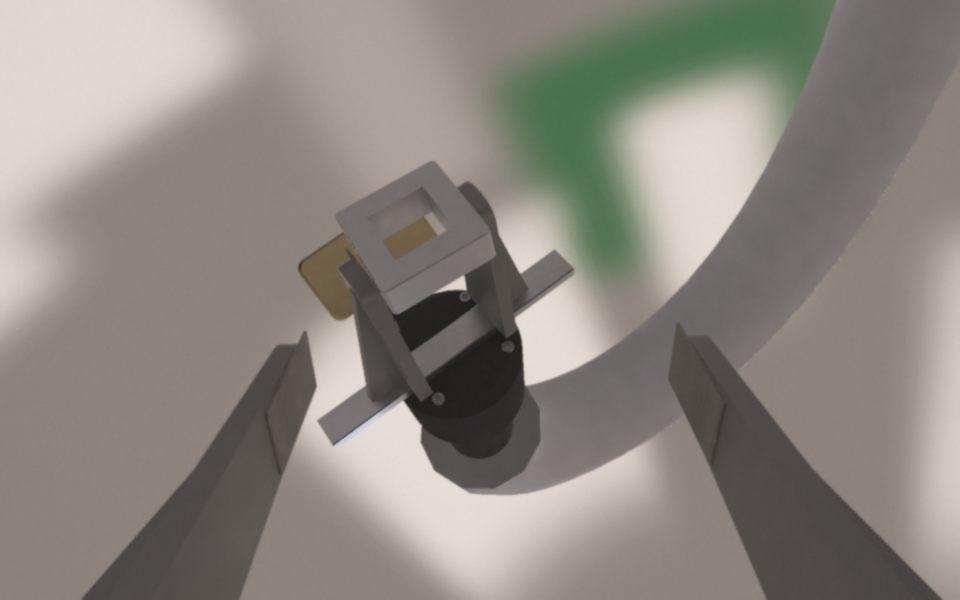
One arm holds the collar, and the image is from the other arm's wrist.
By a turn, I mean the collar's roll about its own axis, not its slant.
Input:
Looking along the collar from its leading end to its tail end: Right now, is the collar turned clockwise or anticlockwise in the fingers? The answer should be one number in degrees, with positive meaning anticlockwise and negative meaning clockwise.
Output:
-6
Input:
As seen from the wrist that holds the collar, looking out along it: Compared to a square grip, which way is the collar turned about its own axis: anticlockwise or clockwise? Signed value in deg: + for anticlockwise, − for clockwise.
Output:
+6
